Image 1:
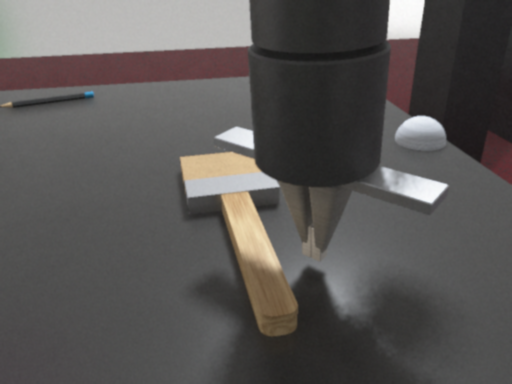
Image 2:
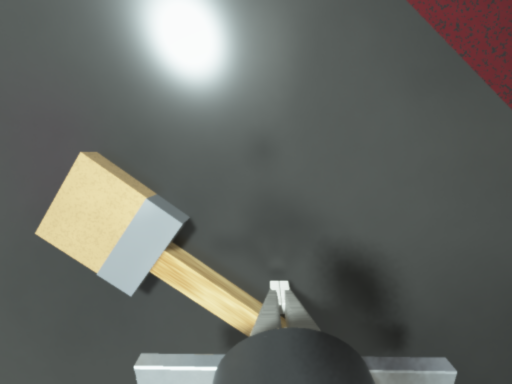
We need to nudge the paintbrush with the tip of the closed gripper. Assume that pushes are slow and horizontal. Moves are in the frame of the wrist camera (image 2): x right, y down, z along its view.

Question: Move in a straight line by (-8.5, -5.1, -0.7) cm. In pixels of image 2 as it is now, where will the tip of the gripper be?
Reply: (143, 208)

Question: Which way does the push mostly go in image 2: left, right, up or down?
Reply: left

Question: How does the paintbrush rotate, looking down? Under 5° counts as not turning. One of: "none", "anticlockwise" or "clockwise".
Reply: anticlockwise
